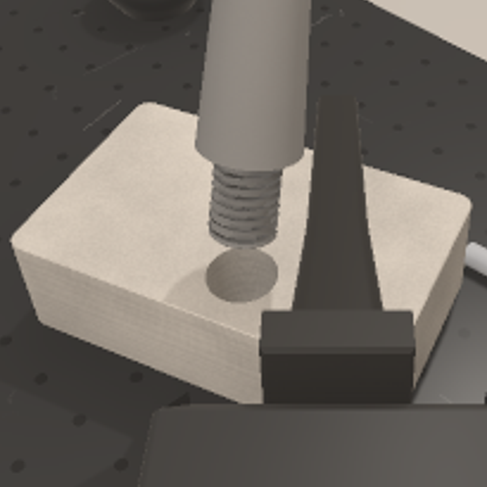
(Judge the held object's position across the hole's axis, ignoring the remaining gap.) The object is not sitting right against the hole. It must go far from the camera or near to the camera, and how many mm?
Near to the camera, by 1.8 mm.
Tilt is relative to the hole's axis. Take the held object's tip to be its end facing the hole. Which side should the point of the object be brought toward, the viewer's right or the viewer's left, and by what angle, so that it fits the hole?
The viewer's right, 10°
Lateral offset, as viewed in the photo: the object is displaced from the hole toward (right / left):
Right
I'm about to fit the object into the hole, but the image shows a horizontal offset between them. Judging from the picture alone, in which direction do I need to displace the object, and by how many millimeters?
Left, 1.2 mm.
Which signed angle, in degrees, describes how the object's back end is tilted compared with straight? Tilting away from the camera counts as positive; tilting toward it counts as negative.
+16°
